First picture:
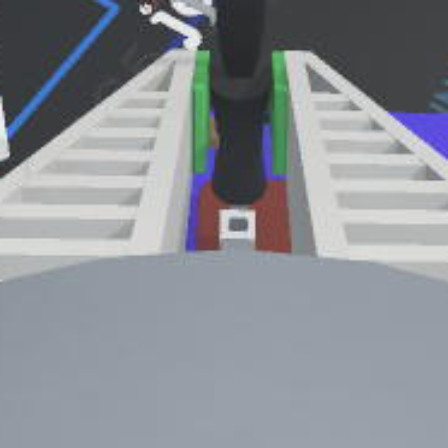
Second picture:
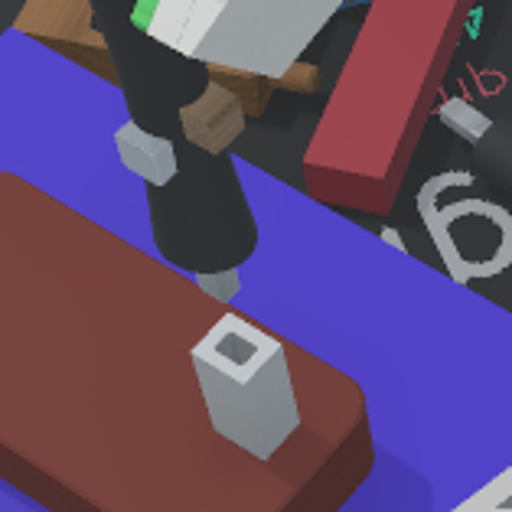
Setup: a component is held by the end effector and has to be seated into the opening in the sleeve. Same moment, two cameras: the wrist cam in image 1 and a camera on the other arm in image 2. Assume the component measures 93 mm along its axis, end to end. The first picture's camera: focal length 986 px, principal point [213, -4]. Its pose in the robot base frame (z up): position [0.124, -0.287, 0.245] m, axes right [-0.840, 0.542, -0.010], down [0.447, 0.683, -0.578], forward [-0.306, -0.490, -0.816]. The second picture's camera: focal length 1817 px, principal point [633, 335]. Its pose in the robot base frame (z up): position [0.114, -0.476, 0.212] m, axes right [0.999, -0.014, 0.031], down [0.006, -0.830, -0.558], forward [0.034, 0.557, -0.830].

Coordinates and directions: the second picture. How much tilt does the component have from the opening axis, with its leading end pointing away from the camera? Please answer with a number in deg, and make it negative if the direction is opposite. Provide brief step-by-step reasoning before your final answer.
If it were straight, the component would be seen about 37° from end-on
It's seen about 36° from end-on
Its rear end leans 37 - 36 = 1° toward the camera, so its leading end points away from the camera
So: 1
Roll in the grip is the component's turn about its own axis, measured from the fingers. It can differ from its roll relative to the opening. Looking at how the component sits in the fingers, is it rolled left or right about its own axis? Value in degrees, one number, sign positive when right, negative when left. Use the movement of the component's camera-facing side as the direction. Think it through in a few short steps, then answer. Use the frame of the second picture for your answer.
Across its leading end, its midline runs from [211, 296] to [228, 279]
Square in the fingers, that would run from [211, 296] to [228, 279]
So it's rolled about 0°
So: 0
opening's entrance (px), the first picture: [237, 224]
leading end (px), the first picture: [238, 203]
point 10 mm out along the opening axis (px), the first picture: [238, 206]
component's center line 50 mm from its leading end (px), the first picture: [240, 87]
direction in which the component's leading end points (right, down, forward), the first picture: [0.02, 0.58, 0.82]
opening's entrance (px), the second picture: [236, 347]
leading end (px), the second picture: [220, 288]
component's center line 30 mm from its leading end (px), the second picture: [173, 112]
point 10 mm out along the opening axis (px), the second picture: [222, 299]
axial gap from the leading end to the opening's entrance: 11.9 mm
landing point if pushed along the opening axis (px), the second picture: [236, 346]
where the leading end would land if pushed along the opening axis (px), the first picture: [238, 224]
